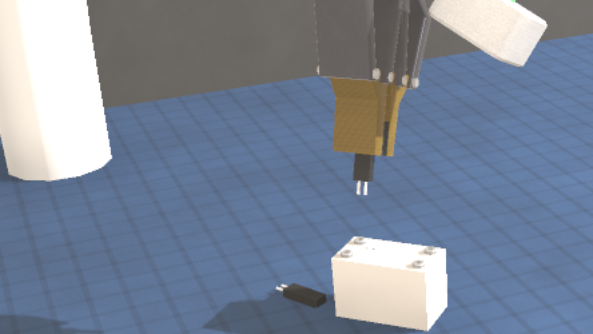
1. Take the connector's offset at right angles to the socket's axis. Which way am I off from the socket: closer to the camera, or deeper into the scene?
Closer to the camera.
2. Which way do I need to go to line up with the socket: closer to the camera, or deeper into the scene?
Deeper into the scene.
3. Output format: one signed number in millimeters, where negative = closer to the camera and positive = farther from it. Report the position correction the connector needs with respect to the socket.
3.4
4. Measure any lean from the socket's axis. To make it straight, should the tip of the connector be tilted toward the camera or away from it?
The tip should be tilted 20° away from the camera.
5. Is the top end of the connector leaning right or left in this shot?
Right.
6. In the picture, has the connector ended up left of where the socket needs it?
Yes
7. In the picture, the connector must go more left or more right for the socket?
More right
